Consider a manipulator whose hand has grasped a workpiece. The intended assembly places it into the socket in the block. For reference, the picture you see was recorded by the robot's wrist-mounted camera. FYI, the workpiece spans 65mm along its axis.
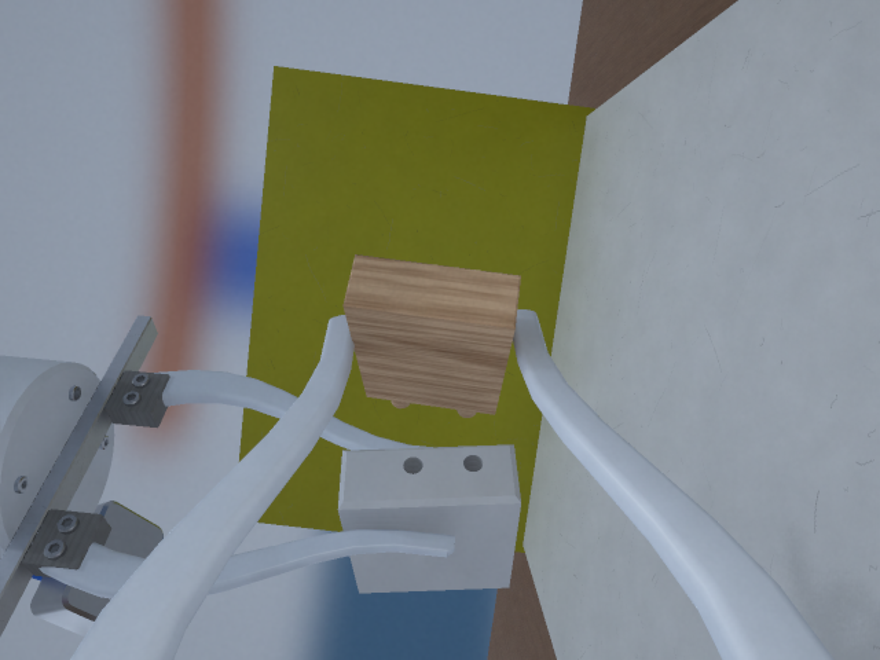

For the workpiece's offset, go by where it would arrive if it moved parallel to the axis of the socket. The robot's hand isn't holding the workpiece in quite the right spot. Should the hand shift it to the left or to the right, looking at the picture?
It should shift it to the right.
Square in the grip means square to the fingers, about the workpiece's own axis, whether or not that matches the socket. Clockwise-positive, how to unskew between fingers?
-10.3°
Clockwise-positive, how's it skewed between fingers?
+10.3°
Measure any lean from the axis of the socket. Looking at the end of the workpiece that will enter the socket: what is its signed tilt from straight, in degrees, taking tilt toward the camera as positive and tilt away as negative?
-16.9°
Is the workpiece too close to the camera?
No.
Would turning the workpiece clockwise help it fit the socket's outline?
No.
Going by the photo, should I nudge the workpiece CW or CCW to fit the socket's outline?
Nudge it 10.2° CCW.
